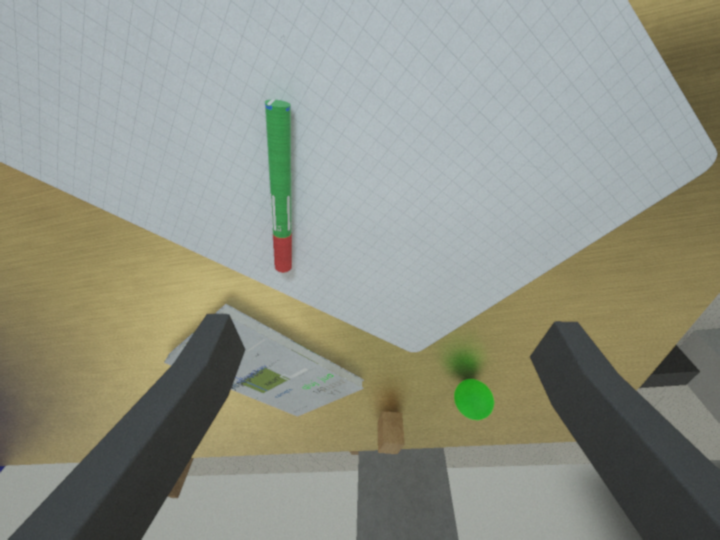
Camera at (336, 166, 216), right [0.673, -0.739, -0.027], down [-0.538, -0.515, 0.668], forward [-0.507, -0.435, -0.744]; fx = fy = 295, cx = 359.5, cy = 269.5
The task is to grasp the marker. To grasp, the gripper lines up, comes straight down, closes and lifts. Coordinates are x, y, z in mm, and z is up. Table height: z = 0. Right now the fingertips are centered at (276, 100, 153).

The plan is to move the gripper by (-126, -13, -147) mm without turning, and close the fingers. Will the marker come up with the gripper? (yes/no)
yes
